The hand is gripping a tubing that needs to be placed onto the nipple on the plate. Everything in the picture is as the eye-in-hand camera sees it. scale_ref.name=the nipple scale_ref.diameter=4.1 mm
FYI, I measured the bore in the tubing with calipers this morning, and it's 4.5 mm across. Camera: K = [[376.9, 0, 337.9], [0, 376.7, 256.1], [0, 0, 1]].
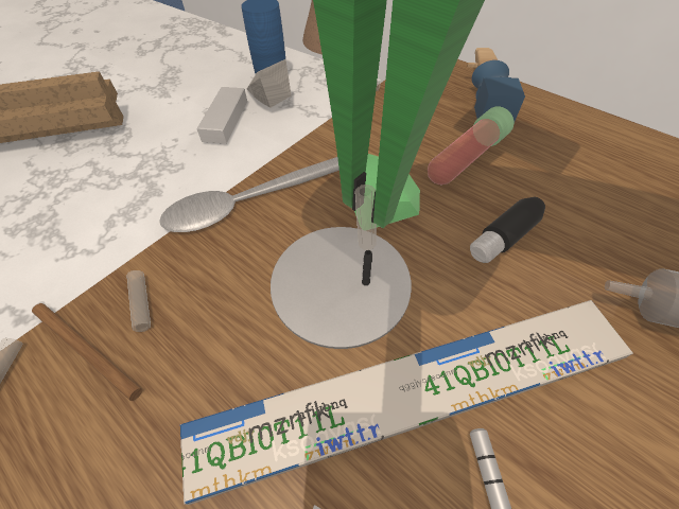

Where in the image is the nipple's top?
x=368, y=252

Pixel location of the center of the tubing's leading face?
x=367, y=243

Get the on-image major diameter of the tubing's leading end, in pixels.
18 px

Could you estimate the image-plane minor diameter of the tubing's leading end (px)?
14 px

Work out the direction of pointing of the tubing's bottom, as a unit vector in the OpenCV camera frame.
[0.08, 0.59, 0.80]

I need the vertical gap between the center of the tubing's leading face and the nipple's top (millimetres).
4.6 mm

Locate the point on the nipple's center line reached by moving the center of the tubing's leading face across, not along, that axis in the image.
x=368, y=246

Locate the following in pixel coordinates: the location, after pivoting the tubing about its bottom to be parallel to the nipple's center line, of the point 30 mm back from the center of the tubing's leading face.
x=371, y=193

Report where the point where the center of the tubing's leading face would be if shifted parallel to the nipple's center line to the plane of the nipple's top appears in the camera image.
x=366, y=250

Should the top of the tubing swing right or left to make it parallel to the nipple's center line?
Right

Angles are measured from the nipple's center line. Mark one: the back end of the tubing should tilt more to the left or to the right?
right

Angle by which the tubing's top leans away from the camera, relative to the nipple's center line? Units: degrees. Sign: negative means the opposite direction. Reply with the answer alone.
0

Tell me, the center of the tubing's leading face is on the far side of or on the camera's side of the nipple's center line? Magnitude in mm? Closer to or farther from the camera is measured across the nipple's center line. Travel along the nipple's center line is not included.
Far side, 1.4 mm

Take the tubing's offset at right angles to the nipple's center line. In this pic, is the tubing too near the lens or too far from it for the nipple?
Too far
